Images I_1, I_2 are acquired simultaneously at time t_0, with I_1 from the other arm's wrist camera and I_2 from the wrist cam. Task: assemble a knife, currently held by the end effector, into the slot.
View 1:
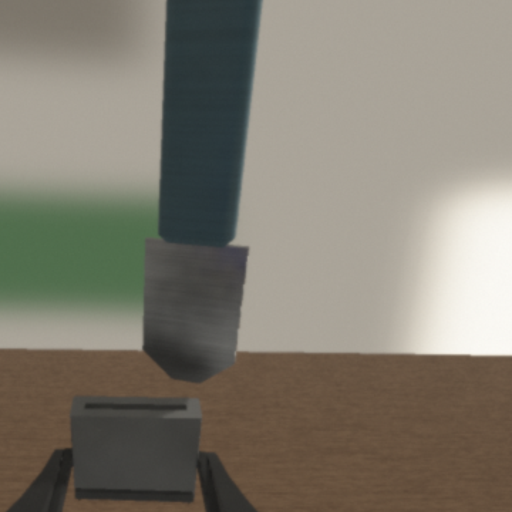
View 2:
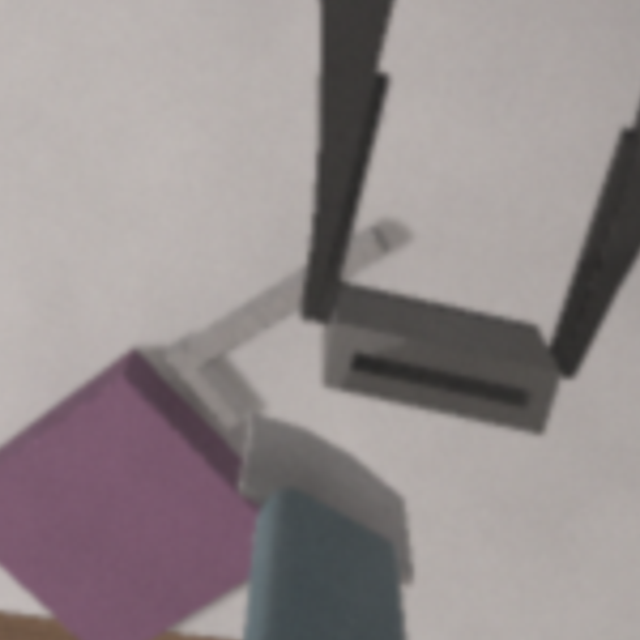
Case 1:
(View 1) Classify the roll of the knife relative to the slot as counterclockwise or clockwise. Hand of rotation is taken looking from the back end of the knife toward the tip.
Clockwise
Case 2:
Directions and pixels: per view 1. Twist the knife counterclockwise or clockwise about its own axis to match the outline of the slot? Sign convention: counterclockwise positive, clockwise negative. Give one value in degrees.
18
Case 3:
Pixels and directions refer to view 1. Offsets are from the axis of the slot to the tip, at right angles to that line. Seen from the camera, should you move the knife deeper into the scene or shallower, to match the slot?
Shallower
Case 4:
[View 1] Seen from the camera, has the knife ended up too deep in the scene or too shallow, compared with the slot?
Too deep
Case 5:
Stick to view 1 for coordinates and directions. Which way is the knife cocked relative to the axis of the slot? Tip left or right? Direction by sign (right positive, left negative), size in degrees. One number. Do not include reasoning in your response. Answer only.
0
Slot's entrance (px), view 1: x=135, y=406
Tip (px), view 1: x=185, y=380
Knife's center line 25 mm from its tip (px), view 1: x=191, y=298
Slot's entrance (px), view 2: x=440, y=380
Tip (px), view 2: x=327, y=442
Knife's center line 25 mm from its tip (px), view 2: x=327, y=498
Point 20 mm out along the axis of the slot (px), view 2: x=449, y=420
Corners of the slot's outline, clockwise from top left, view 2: x=353, y=351, x=532, y=390, x=526, y=408, x=349, y=369
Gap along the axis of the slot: 0.7 mm
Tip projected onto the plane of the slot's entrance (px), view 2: x=327, y=441
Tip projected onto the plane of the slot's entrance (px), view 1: x=185, y=382
